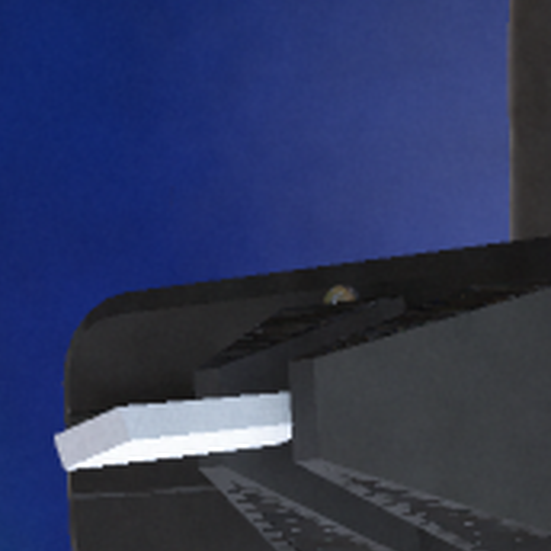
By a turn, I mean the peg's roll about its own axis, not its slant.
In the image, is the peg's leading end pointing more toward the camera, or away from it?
Toward
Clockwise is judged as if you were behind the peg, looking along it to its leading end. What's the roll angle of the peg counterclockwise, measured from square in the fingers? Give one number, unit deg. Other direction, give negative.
-16
